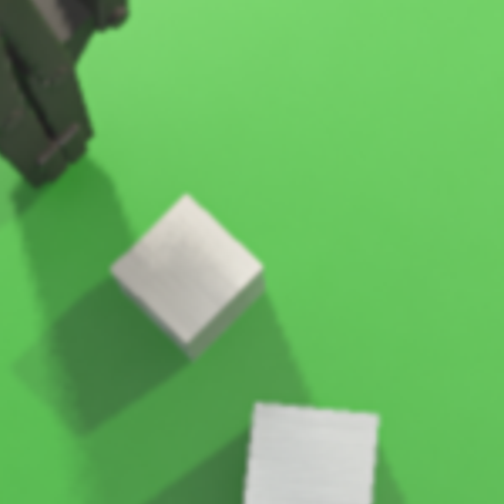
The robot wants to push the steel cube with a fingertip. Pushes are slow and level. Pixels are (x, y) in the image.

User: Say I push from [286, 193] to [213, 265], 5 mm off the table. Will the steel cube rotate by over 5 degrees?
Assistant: No.
